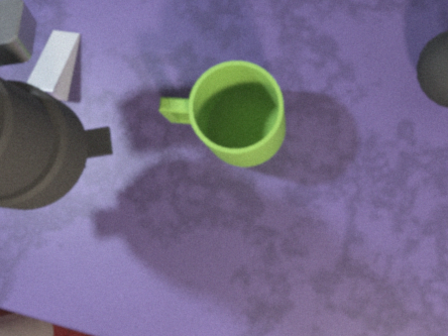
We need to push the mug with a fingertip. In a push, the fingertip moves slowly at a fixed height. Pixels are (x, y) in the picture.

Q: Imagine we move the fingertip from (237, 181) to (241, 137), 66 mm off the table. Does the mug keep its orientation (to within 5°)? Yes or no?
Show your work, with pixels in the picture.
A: In the picture, it goes mostly up.
The center of mass is at (234, 118). Projected to the push's height, it's at (230, 110).
The push's line passes right of the center of mass.
Pushing up, right of the center of mass, turns it counterclockwise.
Answer: No
